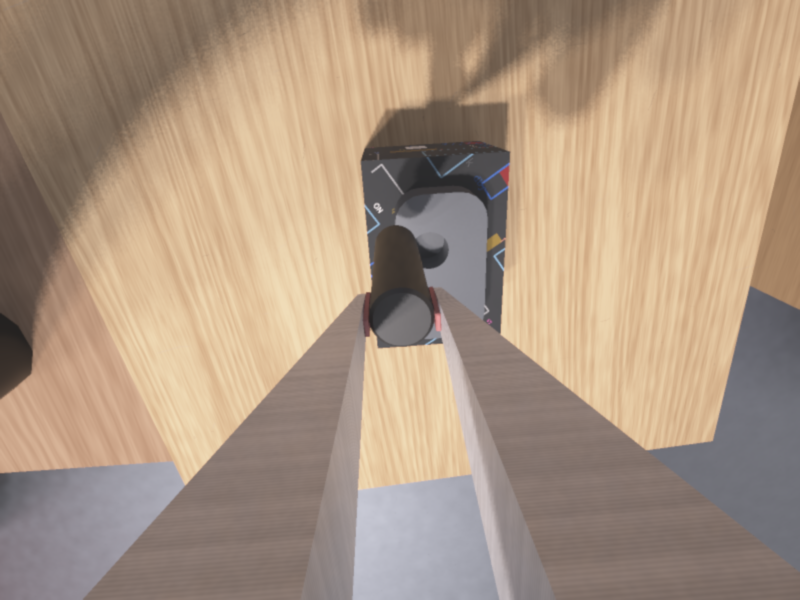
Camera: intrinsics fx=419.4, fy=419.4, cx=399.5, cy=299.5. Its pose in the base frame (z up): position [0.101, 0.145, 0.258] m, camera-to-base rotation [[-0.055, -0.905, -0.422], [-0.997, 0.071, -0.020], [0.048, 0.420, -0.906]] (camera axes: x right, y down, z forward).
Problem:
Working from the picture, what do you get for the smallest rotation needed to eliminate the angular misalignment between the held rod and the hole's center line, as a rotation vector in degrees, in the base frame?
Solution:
[1, -2, 0]
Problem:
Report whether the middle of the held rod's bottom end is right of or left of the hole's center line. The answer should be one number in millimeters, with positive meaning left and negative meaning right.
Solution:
12.6
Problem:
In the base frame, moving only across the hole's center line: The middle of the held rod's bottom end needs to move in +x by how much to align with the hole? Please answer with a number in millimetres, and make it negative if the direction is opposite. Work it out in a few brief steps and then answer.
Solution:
Move right ≈ 12.6 mm, along [0.20, -0.98, 0.00]
Move away from the camera ≈ 16.3 mm, along [-0.98, -0.20, 0.00]
x: 12.6 × 0.2 + 16.3 × -0.98 = -13.5 mm
Answer: -13.5
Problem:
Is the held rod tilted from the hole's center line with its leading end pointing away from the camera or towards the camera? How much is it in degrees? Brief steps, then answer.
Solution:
Leading end at [395, 245]
50 mm back along its center line: [400, 297]
If it were straight, that would be at [403, 303]
The difference has a component of 5.9 px towards the camera
At about 3.52 px/mm, that's 5.9 / 3.52 = 1.7 mm
Its rear end leans asin(1.7 / 50) = 2° that way, so its leading end points away from the camera
Answer: 2° away
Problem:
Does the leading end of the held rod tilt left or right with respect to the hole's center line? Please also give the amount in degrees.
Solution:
0°
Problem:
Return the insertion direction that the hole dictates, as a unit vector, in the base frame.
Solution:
[0.00, 0.00, -1.00]
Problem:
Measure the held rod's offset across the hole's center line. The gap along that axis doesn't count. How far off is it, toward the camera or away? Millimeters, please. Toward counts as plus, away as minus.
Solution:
+16.3 mm
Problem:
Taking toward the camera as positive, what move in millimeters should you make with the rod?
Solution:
-16.3 mm
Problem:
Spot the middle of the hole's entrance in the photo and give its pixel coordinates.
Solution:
[429, 250]
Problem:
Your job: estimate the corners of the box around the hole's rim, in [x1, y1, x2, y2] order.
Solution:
[410, 232, 448, 268]
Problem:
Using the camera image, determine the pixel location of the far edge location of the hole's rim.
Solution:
[433, 268]
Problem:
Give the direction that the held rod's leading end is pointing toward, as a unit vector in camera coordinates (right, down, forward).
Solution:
[-0.03, -0.39, 0.92]
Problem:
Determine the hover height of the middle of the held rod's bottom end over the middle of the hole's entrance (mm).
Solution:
30.6
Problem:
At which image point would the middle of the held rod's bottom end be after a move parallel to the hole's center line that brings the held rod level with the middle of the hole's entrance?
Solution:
[392, 223]
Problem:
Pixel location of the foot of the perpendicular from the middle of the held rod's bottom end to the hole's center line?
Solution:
[438, 276]
